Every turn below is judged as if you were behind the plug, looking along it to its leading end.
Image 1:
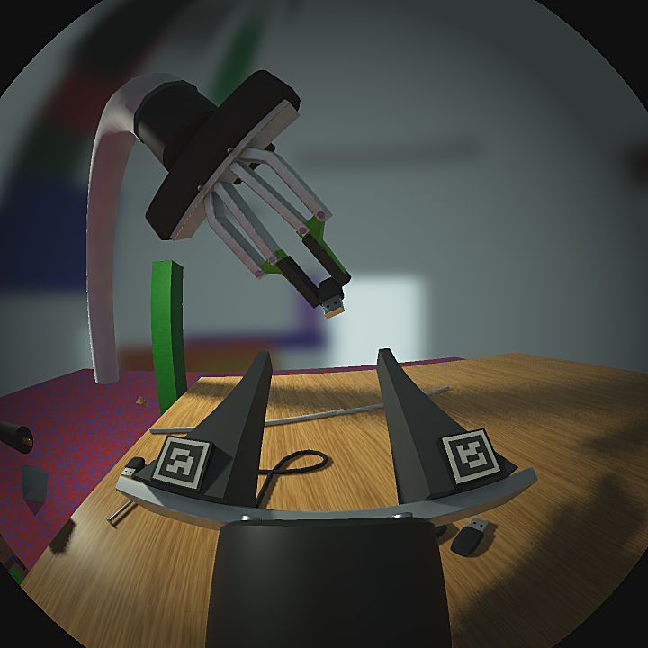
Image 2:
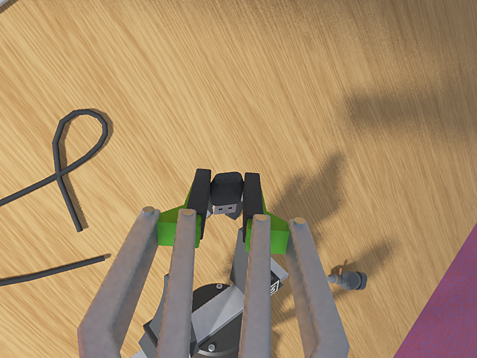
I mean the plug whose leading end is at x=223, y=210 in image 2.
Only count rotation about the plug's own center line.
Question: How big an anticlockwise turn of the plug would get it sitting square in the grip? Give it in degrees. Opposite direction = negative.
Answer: -14
